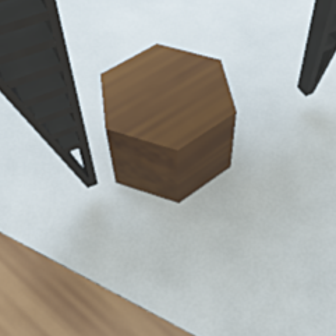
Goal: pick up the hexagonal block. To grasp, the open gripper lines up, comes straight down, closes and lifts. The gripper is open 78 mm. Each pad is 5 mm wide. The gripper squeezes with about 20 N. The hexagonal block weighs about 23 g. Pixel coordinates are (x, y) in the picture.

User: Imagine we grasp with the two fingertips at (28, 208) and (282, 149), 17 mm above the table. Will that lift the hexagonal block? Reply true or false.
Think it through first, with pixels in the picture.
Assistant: Way in: clear.
The fingers overlap it by 12 mm from their tips.
They meet a corner or a slope.
That's too steep for friction to hold.
Answer: false
